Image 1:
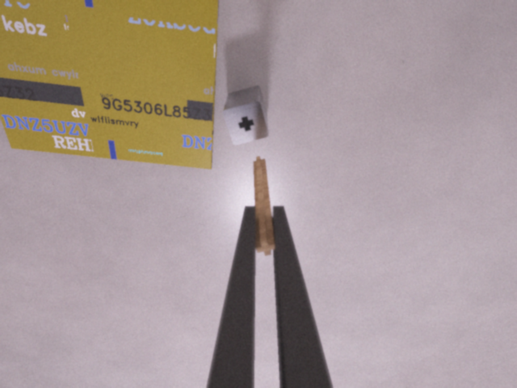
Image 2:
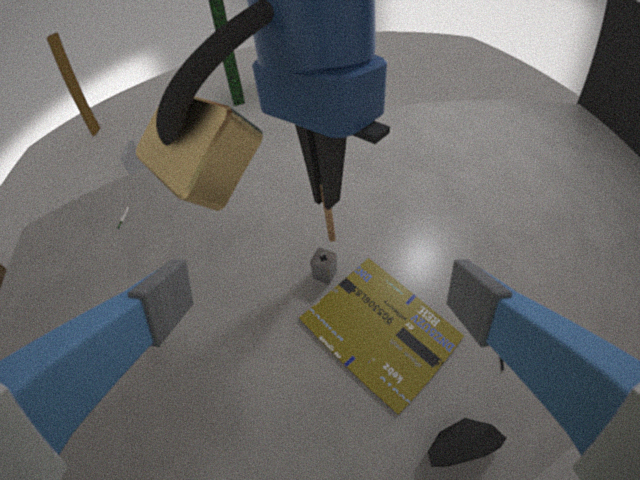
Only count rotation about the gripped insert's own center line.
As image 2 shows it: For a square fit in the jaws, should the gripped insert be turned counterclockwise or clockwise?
Clockwise
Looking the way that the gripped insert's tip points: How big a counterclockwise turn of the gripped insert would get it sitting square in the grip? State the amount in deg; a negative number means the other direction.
-15.1
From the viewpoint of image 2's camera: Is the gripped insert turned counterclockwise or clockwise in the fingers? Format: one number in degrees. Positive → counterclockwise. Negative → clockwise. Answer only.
15.1
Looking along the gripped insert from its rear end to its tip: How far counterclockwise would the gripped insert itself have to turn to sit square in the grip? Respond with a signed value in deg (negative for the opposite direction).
-15.1
